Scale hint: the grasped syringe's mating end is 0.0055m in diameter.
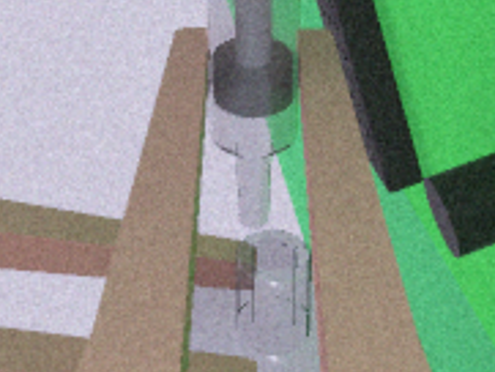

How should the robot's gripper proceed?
Move the grasped syringe 3.1 mm to the right and 1.5 mm away from the viewer. Then push it straight in.
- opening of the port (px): x=273, y=254
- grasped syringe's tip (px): x=253, y=218
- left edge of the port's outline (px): x=251, y=253
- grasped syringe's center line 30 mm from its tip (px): x=253, y=46
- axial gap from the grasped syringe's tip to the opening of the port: 8.1 mm
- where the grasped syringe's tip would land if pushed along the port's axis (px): x=253, y=261
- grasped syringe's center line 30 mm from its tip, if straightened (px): x=253, y=46
